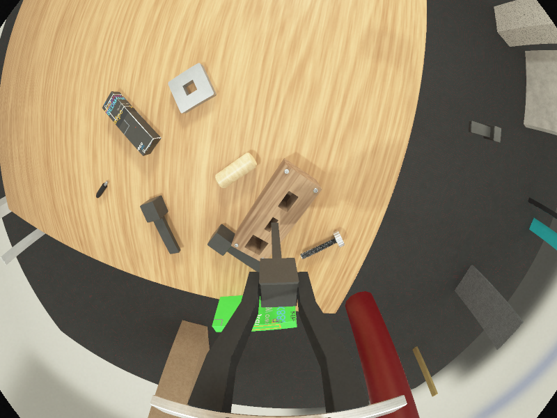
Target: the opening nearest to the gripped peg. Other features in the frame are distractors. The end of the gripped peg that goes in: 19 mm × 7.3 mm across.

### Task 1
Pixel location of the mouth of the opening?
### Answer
(271, 224)

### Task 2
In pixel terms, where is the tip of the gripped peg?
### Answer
(274, 229)

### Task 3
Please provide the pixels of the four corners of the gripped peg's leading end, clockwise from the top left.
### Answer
(272, 223), (277, 222), (277, 236), (272, 236)

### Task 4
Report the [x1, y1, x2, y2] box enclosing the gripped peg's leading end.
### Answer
[272, 222, 277, 236]

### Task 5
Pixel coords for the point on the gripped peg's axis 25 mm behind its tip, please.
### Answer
(275, 243)

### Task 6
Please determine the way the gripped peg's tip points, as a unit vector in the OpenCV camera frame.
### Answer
[-0.05, -0.42, 0.90]

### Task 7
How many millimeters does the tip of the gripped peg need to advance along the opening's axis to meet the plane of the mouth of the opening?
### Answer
Unclear at this size: about 14 to 40 mm. A closer look would settle it.

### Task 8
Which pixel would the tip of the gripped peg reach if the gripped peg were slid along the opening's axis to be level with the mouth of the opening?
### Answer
(275, 219)

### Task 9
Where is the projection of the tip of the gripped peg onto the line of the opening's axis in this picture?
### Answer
(270, 235)

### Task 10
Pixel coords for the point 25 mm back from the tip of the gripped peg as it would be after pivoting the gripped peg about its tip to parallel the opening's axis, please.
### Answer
(274, 242)

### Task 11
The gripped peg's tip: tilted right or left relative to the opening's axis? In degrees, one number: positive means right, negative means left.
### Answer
-3

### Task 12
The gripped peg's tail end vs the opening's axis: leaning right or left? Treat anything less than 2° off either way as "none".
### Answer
Right

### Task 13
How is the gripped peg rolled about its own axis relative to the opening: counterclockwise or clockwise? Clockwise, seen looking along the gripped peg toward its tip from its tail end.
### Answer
Counterclockwise

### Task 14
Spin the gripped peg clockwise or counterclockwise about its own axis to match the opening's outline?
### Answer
Clockwise

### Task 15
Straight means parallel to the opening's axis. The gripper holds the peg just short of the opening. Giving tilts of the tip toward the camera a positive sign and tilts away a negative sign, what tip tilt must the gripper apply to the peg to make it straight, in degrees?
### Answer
-2°

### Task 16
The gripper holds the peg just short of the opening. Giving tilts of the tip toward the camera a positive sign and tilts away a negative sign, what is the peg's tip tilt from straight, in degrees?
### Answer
+2°

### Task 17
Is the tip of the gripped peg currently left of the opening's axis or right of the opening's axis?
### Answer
Right

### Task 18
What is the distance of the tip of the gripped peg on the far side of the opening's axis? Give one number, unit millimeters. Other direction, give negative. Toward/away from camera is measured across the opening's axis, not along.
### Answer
-7.3

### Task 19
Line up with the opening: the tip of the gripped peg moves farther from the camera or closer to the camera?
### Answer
Farther
